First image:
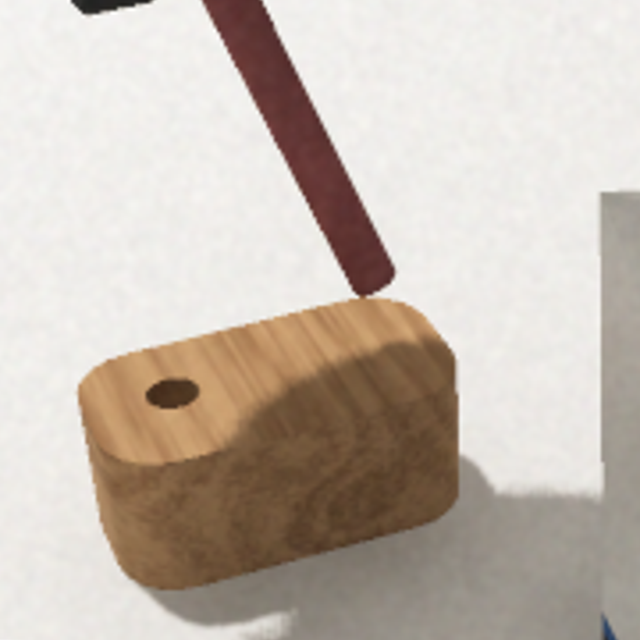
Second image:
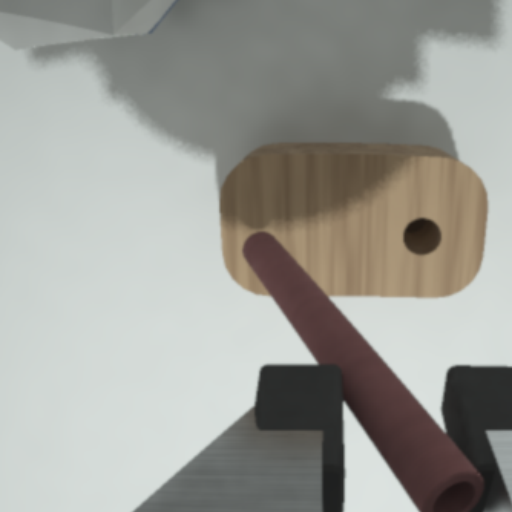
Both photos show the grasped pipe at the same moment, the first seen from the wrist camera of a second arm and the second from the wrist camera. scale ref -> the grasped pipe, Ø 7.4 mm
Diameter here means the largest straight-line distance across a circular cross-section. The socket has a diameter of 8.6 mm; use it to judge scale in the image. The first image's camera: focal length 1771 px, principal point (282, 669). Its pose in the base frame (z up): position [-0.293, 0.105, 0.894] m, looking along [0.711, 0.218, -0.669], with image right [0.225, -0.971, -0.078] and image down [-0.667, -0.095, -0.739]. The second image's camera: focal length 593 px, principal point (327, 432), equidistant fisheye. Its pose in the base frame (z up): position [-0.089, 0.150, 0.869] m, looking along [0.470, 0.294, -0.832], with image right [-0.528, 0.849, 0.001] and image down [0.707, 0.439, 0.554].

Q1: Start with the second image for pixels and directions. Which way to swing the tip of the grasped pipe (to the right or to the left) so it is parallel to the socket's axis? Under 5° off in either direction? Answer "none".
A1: Right

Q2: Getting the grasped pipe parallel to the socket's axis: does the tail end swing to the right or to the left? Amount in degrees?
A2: Left, 21°

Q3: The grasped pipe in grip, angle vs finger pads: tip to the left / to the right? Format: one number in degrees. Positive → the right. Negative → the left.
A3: -21

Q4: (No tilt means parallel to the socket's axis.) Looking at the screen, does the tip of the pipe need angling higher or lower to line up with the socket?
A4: Lower

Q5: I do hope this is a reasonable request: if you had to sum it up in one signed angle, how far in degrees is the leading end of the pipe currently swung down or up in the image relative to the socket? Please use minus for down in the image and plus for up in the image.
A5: +5°
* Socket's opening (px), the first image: (172, 393)
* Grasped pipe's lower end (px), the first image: (374, 280)
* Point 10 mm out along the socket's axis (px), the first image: (164, 337)
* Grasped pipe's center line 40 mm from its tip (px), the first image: (260, 57)
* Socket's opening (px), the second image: (422, 236)
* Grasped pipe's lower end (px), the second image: (260, 248)
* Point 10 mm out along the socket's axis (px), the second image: (429, 249)
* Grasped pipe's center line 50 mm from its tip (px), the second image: (360, 376)
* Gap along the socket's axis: 11 mm
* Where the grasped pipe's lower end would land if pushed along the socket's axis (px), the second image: (265, 234)
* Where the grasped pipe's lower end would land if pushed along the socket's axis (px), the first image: (377, 342)

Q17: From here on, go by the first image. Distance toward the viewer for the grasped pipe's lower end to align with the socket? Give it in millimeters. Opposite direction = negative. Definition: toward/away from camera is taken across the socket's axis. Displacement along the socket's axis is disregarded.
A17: 9

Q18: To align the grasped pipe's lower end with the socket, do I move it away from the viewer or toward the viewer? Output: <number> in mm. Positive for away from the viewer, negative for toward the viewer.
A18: -9
